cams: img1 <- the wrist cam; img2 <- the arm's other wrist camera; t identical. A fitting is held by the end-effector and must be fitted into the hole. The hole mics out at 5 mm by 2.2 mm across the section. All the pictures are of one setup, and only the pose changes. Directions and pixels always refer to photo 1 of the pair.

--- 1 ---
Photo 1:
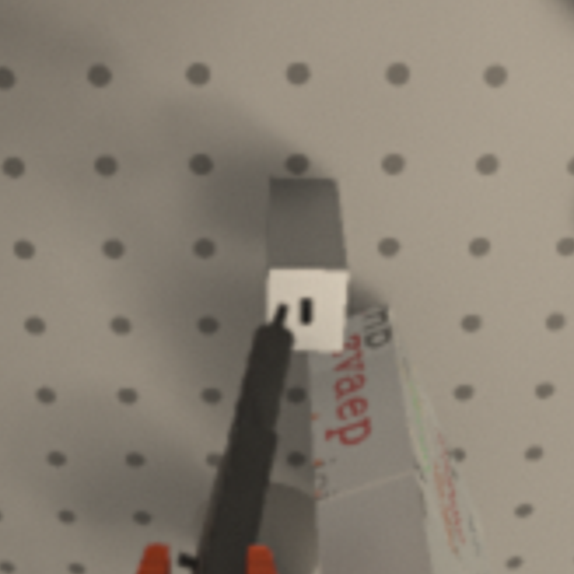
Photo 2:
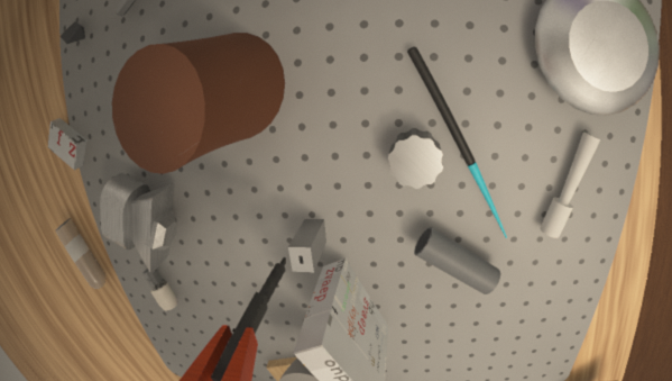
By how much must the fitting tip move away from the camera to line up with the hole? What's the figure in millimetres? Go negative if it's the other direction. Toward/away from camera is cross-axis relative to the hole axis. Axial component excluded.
7.0
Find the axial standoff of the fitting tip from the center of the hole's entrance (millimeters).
10.9

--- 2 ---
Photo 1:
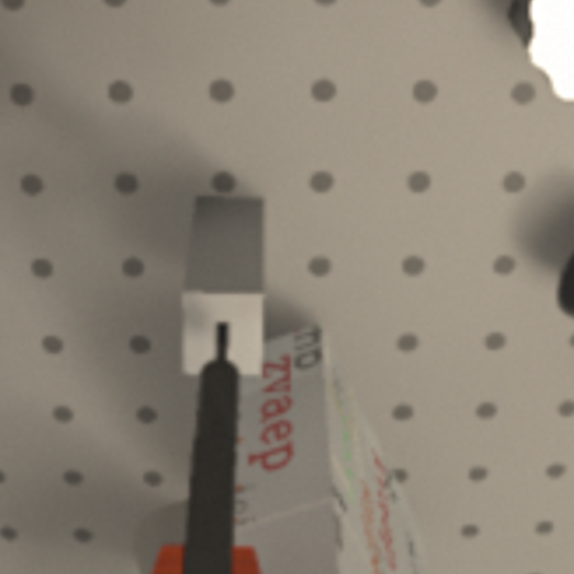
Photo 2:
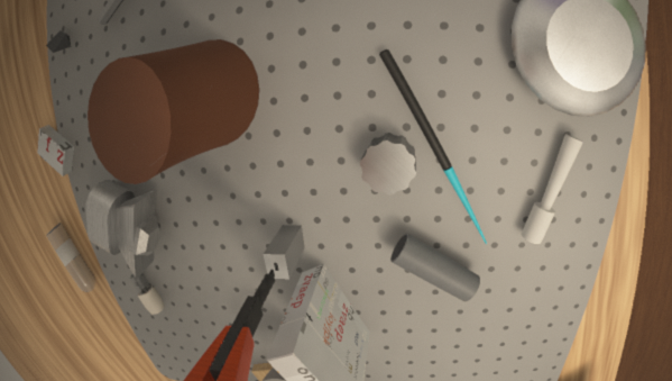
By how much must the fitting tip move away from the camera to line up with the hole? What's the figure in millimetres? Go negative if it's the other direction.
0.0
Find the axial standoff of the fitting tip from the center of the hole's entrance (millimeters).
5.3
